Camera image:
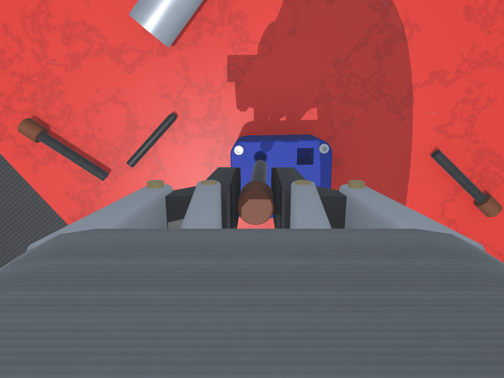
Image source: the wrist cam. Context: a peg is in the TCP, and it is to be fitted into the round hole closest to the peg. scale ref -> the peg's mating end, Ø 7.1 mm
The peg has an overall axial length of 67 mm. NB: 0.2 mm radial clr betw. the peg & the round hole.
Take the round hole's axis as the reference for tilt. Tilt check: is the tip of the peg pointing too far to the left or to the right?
right
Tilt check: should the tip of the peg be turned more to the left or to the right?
left
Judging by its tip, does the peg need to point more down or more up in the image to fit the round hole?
down
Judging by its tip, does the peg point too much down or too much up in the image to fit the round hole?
up
